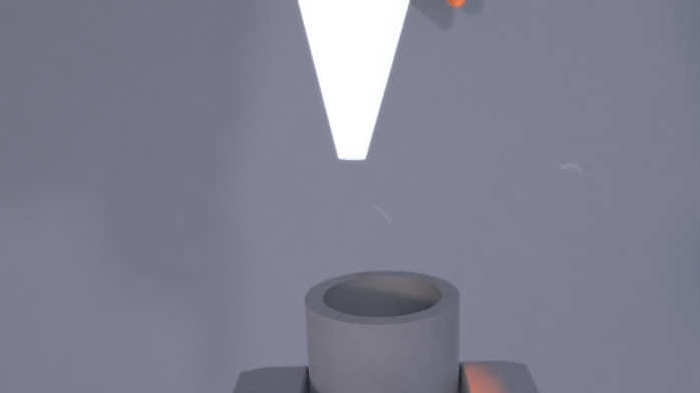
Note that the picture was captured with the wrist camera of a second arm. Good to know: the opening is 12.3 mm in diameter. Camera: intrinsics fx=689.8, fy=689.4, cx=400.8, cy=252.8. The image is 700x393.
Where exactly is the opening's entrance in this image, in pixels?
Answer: [382, 294]

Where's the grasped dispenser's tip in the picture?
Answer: [352, 158]

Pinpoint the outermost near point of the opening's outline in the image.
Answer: [384, 317]

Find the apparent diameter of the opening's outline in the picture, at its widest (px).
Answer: 119

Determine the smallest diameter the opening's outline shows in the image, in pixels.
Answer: 41

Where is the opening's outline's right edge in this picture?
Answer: [441, 292]

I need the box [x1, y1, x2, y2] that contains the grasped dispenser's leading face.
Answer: [339, 157, 364, 159]

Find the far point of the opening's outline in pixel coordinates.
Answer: [380, 275]

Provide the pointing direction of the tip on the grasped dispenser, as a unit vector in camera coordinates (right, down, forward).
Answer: [-0.01, 1.00, 0.04]

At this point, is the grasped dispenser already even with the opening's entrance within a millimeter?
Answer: No

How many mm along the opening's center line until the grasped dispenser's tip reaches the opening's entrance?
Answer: 15.1 mm

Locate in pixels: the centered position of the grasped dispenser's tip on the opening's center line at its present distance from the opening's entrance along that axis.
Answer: [378, 148]

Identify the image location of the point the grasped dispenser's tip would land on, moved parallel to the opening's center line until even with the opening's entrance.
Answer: [357, 316]

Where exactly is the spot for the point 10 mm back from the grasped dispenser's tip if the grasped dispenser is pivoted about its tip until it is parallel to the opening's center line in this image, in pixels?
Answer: [347, 41]

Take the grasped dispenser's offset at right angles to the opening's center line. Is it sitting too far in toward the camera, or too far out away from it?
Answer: Too far in toward the camera

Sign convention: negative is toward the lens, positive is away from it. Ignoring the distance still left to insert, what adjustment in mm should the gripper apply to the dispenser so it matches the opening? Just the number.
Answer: 5.7

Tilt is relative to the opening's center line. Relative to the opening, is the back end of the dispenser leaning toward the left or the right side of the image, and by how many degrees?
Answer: Toward the right side, 2 degrees

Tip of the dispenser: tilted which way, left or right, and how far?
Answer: 2° to the left

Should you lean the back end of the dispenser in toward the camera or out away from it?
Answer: toward

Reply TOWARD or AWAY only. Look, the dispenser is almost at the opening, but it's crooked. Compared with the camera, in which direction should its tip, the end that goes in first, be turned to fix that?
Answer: AWAY
